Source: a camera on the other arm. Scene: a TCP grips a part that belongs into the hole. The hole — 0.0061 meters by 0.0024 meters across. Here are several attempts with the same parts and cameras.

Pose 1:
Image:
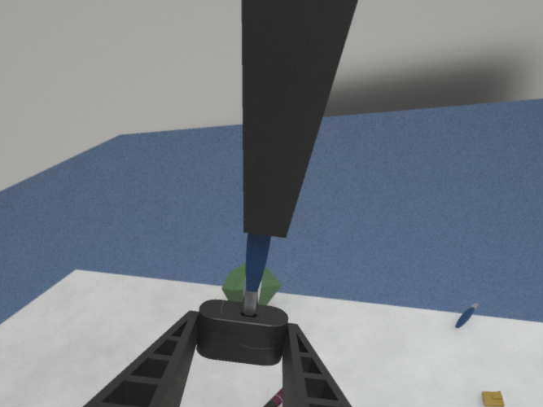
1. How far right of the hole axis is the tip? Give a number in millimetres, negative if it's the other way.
0
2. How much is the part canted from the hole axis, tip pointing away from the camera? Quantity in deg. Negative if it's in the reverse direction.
0.0
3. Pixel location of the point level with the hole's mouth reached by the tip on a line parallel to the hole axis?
[248, 314]
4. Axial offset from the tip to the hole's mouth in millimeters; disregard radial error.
0 mm

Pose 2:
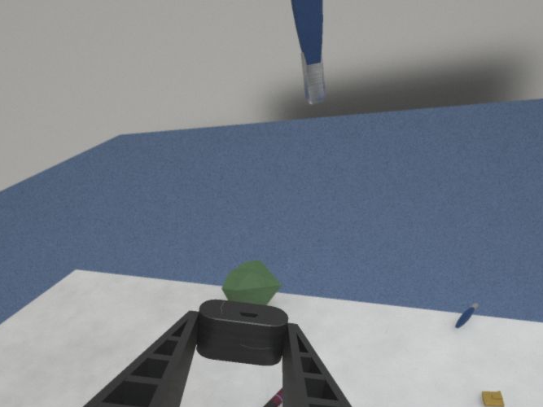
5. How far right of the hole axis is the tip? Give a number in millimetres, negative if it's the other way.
+10
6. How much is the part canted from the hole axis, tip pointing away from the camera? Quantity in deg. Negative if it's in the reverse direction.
+2.1
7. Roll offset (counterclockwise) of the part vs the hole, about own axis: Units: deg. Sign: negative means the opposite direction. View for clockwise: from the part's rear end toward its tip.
+6.0
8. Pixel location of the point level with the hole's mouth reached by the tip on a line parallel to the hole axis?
[280, 319]
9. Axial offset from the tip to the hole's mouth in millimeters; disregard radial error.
66 mm
